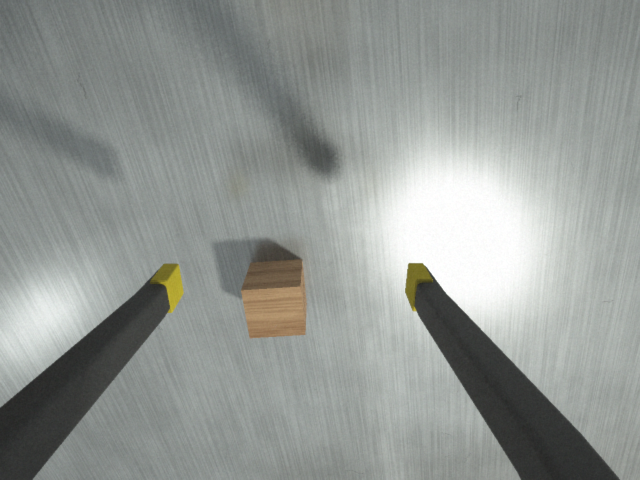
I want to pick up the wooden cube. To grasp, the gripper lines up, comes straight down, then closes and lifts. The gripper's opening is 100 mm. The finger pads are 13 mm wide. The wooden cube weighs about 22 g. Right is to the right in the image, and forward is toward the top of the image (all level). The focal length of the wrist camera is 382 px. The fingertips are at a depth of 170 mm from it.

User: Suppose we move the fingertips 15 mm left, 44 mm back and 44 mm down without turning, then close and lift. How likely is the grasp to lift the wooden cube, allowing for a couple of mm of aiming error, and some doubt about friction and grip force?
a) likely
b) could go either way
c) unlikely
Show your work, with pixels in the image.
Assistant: Open fingertips: [191, 305] and [359, 304]
Their height above the table: 23 mm
Way in: clear.
The fingers overlap it by 10 mm from their tips.
Width at the pads: 33 mm
Once gripped, the pads press on it head-on.
Weight: about 22 g
Center of mass: [276, 297], 2 mm horizontally from the middle of where it's gripped
The pads can hold that.
Answer: a

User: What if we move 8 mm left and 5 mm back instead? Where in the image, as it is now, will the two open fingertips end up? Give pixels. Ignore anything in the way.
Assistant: [164, 289] and [386, 288]

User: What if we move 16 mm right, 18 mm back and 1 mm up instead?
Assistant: [221, 314] and [436, 312]
